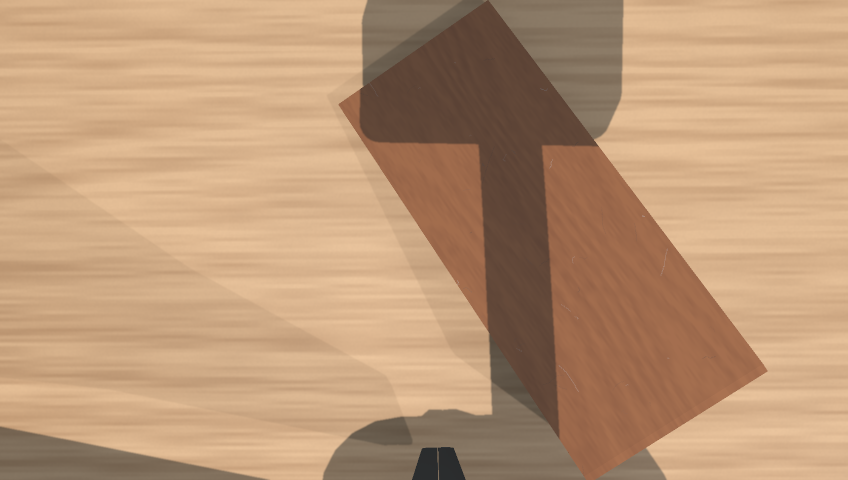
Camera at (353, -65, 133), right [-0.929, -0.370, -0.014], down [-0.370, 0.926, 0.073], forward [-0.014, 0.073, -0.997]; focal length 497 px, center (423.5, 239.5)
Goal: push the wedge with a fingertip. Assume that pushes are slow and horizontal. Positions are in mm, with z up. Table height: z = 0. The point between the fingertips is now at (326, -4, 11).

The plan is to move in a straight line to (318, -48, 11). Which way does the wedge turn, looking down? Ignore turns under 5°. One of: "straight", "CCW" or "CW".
straight

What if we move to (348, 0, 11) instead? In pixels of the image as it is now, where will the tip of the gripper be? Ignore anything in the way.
(351, 447)

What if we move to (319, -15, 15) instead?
(484, 444)
